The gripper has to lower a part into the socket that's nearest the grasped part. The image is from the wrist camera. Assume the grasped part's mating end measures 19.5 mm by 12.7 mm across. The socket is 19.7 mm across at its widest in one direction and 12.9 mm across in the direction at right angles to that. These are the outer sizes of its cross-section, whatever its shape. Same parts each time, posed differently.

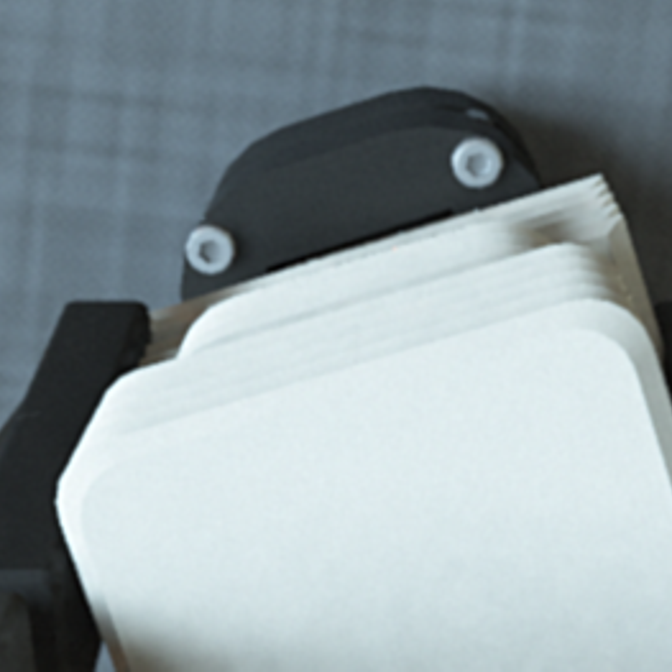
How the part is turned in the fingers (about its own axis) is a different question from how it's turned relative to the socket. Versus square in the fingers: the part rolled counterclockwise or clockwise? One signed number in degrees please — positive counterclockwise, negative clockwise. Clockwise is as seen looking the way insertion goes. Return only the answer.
18
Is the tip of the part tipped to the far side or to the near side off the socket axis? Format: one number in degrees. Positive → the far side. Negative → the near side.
1
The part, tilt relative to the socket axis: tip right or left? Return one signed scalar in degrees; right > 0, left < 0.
0
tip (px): x=401, y=296

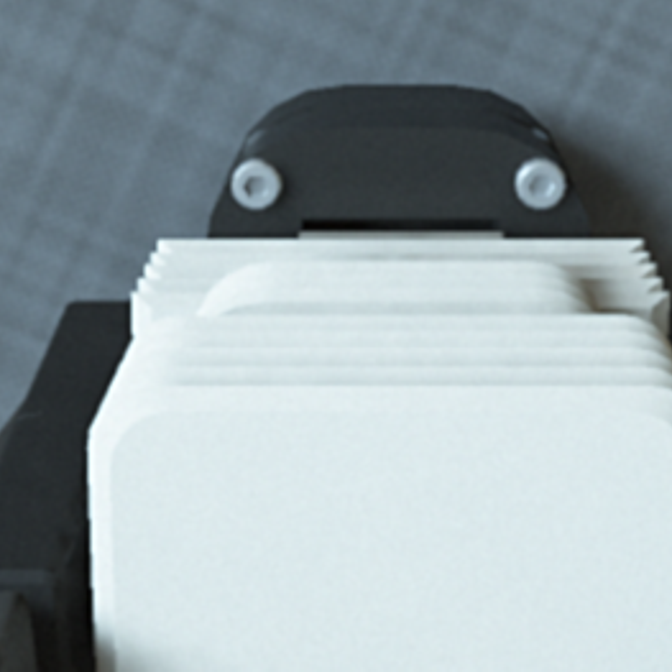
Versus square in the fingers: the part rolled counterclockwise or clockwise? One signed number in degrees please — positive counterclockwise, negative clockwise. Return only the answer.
0
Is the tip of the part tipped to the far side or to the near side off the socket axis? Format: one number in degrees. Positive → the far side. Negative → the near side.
0
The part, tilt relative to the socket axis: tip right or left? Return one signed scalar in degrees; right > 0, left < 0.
0
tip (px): x=400, y=290

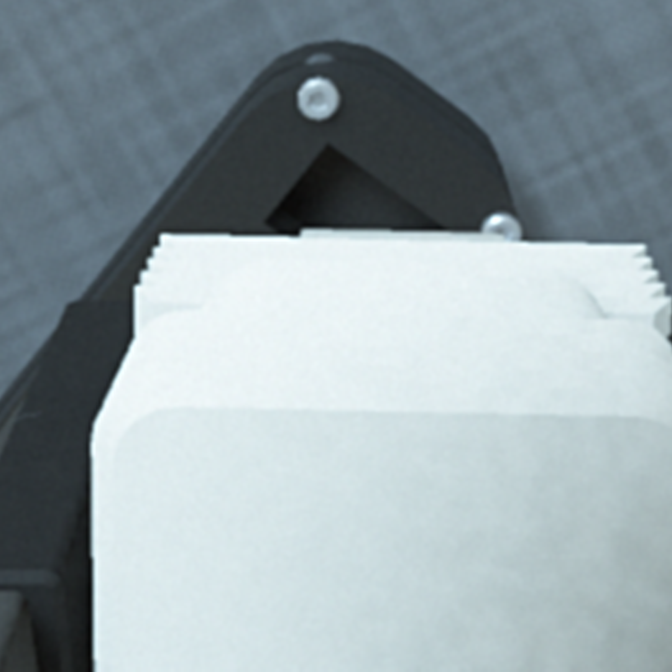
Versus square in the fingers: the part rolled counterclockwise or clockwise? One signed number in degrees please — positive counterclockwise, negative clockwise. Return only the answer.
-1
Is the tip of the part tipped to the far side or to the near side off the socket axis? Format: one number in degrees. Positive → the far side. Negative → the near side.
3
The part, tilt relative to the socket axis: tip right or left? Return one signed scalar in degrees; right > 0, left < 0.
2
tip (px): x=401, y=290

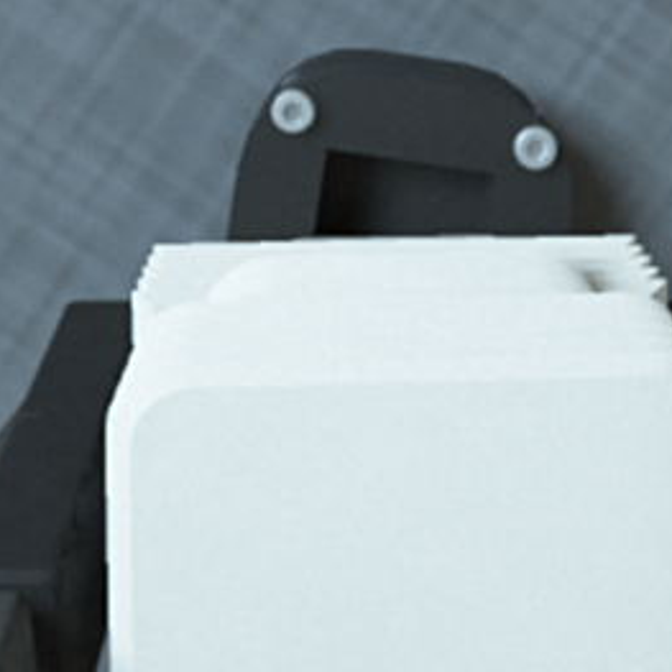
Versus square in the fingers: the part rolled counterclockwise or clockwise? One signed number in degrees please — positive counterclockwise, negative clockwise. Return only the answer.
0
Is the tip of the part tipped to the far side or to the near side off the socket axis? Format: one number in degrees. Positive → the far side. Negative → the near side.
-1
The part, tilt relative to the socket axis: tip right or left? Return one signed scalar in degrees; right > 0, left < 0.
-2
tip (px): x=392, y=297
